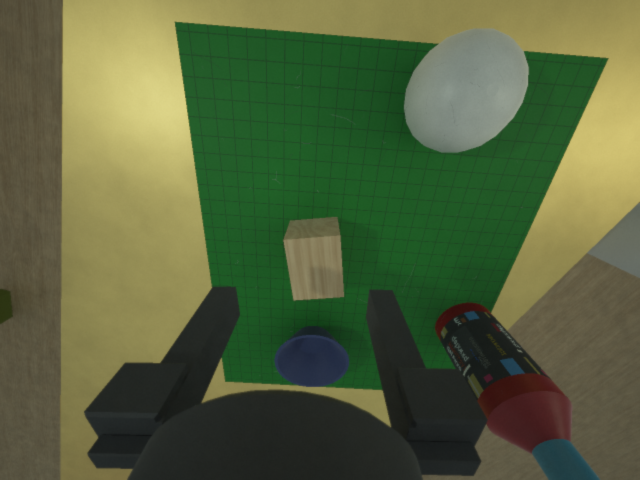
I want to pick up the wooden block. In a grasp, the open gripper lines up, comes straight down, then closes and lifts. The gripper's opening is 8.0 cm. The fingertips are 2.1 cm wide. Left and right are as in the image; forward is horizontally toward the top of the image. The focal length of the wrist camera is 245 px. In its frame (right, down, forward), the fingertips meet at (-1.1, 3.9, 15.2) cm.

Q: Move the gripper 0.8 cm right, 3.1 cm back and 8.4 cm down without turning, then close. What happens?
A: It's held firmly, and lifts cleanly.
